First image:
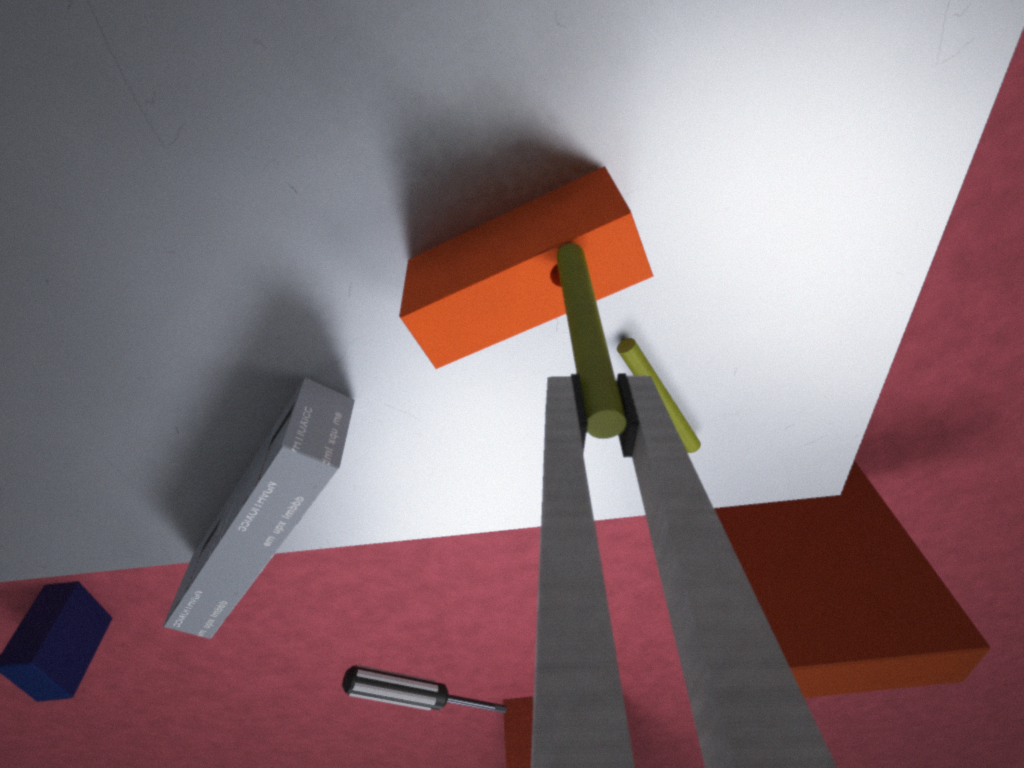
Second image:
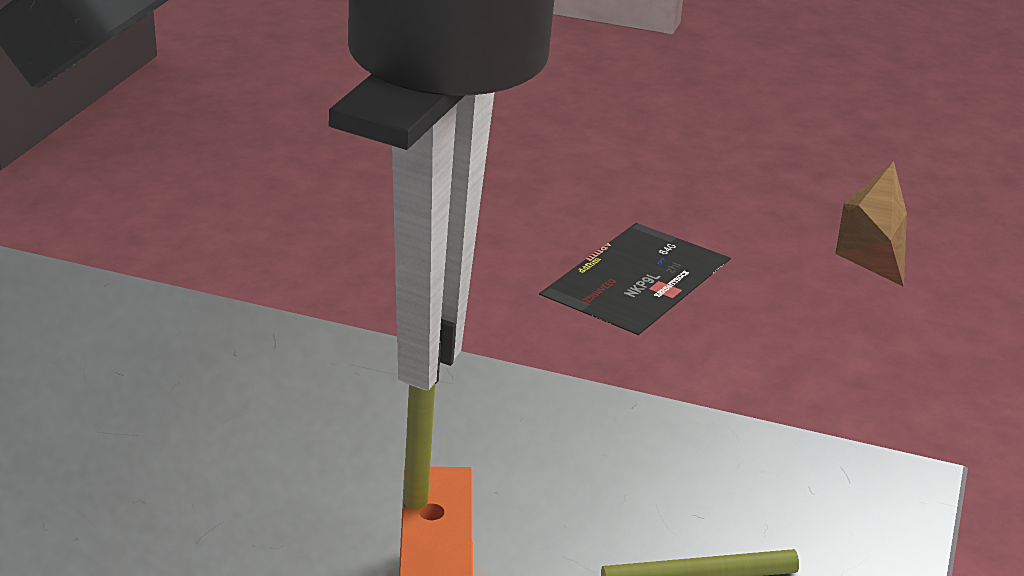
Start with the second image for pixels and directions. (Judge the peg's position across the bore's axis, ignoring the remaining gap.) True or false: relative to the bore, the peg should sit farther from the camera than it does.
False

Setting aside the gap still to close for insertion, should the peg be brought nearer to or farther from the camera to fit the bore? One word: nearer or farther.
nearer

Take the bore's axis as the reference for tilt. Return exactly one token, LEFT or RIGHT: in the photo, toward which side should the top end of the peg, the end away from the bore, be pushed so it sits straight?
LEFT

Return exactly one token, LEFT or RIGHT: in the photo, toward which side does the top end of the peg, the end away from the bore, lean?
RIGHT

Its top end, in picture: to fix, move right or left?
left

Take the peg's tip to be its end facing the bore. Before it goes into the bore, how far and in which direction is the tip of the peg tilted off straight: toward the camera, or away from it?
3° away from the camera

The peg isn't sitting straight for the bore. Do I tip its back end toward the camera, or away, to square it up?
Away

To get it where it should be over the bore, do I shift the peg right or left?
right
